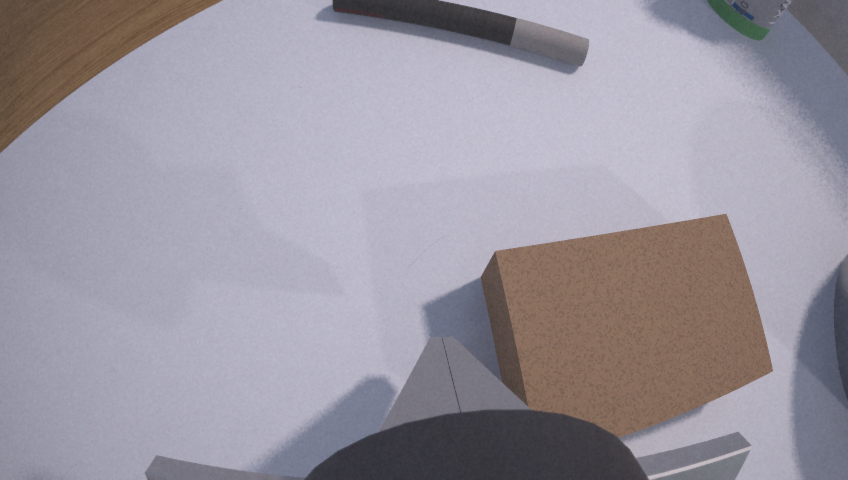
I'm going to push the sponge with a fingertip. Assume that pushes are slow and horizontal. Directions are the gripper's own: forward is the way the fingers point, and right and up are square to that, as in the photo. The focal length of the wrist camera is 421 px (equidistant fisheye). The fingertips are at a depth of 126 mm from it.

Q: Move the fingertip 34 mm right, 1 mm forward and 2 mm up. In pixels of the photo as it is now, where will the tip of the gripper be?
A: (547, 335)

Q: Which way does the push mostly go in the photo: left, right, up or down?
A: right

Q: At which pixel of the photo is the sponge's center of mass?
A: (637, 328)

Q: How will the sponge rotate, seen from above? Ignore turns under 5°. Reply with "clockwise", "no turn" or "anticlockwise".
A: no turn
